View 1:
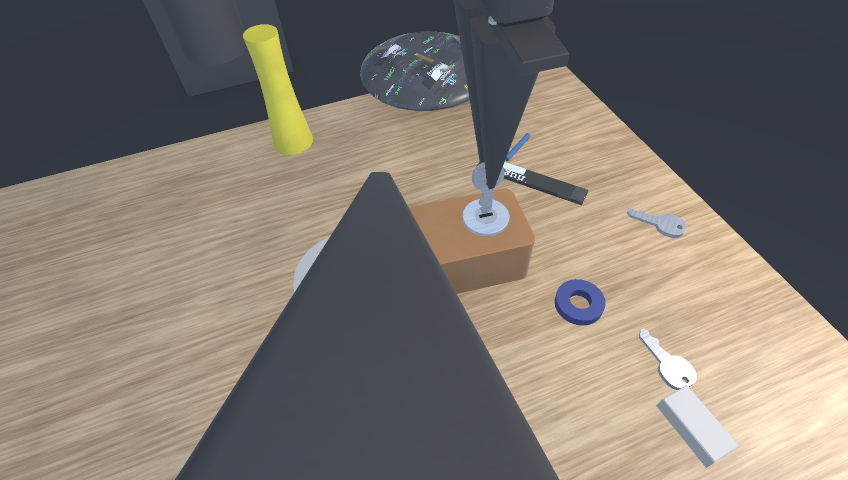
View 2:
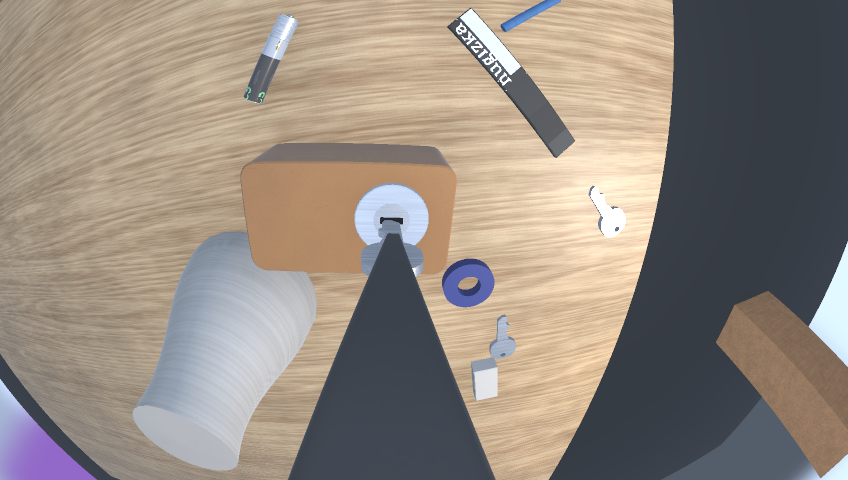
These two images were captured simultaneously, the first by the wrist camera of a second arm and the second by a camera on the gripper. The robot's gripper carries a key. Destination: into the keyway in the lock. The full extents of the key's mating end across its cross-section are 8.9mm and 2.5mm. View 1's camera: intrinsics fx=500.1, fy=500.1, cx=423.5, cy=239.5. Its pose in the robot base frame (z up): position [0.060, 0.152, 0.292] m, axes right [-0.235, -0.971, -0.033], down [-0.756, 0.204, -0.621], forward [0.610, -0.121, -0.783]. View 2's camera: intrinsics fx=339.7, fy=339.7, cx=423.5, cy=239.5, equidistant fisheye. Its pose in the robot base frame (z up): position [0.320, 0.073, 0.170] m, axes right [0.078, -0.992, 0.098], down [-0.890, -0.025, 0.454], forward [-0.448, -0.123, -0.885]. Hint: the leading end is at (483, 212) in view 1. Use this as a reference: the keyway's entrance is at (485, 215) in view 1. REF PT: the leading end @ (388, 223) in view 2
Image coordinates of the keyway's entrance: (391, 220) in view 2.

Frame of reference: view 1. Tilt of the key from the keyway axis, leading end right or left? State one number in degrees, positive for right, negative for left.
-1
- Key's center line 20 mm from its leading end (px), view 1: (486, 189)
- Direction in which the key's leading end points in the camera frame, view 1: [0.01, 0.66, 0.75]
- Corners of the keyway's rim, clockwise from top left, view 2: (380, 217), (403, 217), (402, 224), (380, 223)
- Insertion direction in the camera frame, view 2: [-0.10, -0.45, 0.89]
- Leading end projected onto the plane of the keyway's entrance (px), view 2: (387, 220)
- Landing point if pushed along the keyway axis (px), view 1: (483, 215)
